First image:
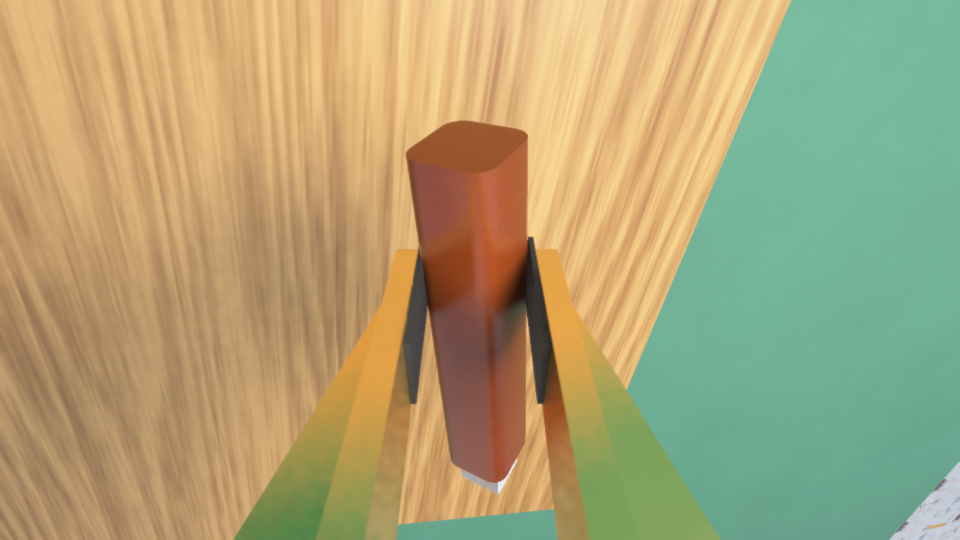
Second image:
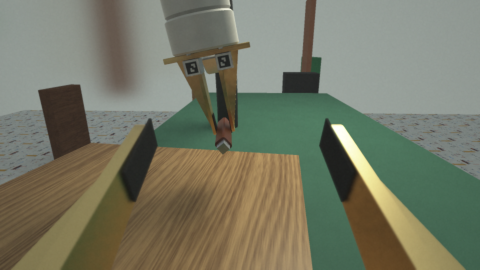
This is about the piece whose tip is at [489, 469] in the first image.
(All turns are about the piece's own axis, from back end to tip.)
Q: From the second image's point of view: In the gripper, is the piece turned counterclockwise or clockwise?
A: counterclockwise
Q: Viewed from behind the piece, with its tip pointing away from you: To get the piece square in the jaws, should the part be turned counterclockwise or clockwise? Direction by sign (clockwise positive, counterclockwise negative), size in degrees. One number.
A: -29
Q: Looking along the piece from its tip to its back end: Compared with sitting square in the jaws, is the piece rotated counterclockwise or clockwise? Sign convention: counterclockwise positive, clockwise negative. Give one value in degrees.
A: +29
